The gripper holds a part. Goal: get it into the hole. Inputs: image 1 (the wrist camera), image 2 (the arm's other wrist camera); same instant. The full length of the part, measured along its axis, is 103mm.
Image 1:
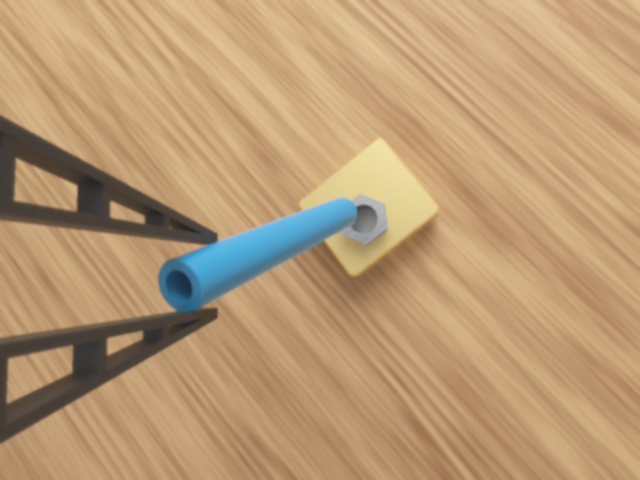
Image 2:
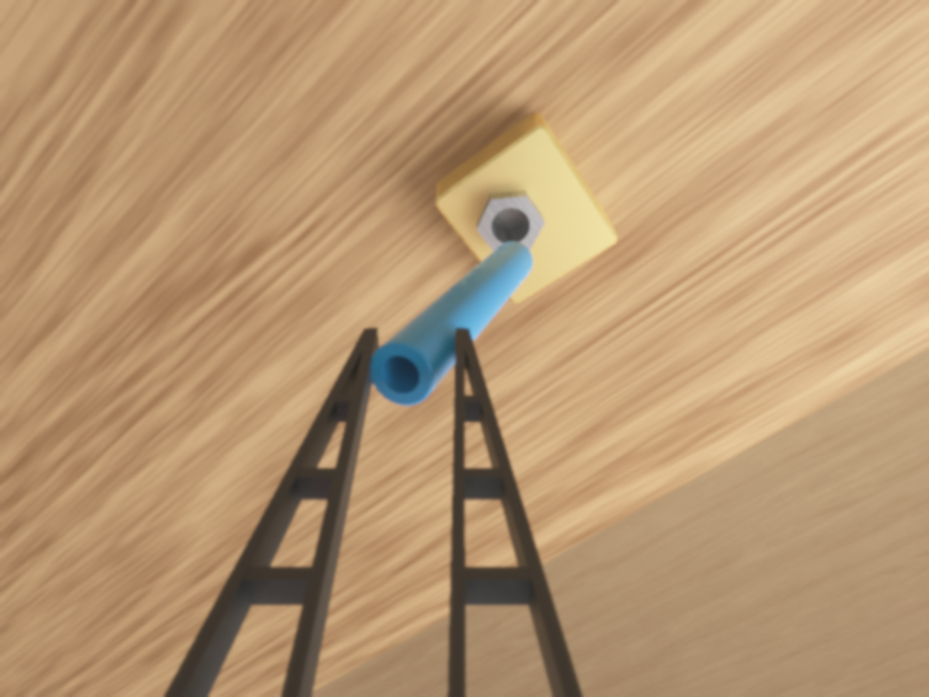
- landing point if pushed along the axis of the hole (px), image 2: (506, 217)
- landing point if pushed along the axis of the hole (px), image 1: (355, 222)
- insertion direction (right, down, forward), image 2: [0.00, -0.55, 0.84]
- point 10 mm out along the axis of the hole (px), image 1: (360, 216)
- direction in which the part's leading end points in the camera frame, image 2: [0.28, -0.34, 0.90]

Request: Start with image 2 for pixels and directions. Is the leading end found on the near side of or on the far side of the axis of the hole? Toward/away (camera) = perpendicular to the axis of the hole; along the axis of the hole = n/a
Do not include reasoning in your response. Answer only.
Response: near side

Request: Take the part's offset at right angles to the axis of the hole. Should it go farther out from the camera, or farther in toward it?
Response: Farther out from the camera, 4.0 mm.
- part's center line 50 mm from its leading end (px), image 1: (287, 237)
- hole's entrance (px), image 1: (363, 218)
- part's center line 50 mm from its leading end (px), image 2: (473, 301)
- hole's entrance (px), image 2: (510, 226)
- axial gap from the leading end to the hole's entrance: 38.7 mm
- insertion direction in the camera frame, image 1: [0.23, 0.07, 0.97]
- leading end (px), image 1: (342, 212)
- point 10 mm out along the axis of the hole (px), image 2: (512, 236)

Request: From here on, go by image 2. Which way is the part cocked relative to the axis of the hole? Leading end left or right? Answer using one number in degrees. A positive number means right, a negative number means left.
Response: 14

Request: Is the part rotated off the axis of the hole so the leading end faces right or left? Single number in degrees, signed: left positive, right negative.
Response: -14

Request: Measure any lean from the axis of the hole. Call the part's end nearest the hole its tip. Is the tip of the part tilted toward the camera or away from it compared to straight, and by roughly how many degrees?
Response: Away from the camera, 15°

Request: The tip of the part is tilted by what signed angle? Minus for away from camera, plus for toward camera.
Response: -15°
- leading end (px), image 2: (513, 261)

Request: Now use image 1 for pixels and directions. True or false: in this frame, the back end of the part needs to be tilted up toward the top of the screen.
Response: True

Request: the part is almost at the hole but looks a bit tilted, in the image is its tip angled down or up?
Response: its tip is angled up.
